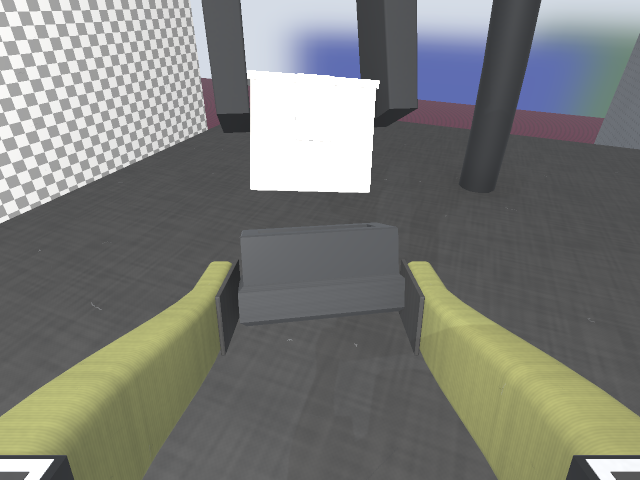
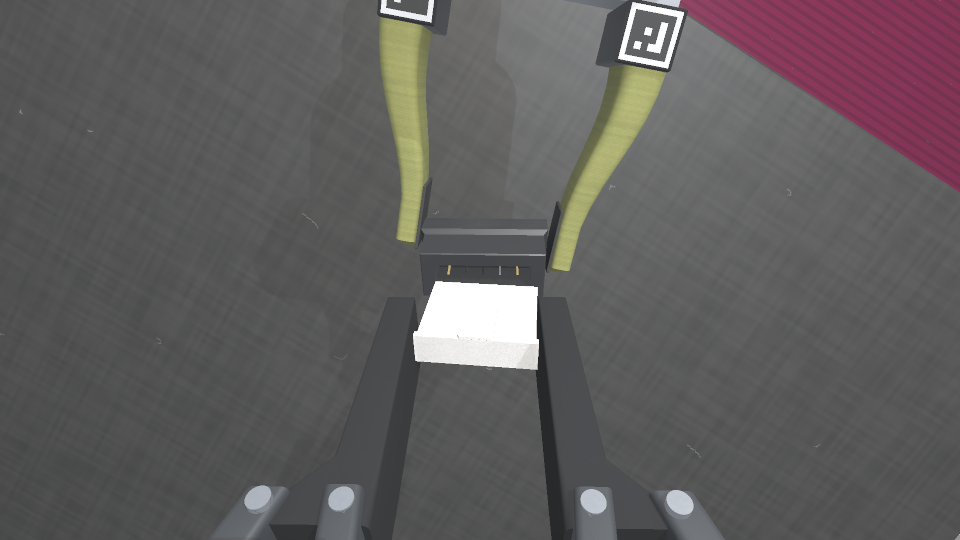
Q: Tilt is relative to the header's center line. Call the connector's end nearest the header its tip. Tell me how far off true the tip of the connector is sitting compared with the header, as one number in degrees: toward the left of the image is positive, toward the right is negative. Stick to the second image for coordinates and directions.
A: -4°
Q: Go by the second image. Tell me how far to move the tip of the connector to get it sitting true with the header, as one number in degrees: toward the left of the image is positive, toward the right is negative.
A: 4°
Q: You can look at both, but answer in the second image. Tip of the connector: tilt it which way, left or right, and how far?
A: 4° to the left
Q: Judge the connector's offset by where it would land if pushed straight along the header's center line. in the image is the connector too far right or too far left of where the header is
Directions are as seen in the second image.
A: too far right
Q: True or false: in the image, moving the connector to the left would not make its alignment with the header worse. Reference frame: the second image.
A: True
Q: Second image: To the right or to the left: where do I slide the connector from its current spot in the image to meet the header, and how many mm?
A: To the left, 2 mm
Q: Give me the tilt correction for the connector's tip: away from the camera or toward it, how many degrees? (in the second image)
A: Toward the camera, 4°
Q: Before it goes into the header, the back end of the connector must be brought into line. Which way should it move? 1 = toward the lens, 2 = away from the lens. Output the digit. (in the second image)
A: 2
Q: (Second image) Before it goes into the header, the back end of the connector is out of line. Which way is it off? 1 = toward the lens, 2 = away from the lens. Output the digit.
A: 1
